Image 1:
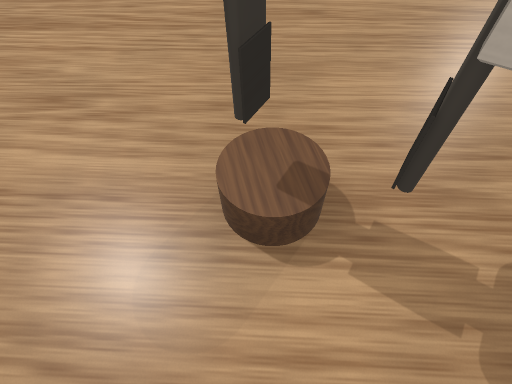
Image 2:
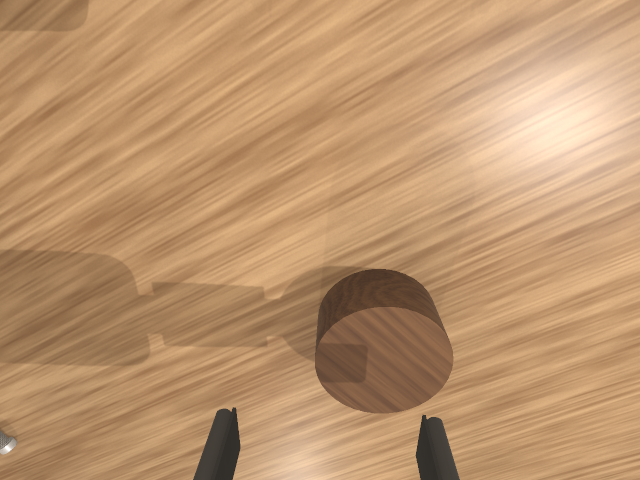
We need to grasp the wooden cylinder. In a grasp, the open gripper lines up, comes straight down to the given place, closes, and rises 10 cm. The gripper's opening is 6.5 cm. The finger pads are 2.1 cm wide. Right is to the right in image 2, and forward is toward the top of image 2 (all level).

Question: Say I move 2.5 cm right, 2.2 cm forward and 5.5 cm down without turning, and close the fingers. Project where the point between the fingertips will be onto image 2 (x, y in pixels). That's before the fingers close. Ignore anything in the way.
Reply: (384, 297)

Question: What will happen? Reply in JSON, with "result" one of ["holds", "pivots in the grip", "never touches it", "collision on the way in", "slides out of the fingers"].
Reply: {"result": "holds"}

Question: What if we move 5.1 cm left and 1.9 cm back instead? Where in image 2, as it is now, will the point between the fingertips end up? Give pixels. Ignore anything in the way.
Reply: (194, 461)

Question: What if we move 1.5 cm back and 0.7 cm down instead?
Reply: (328, 443)
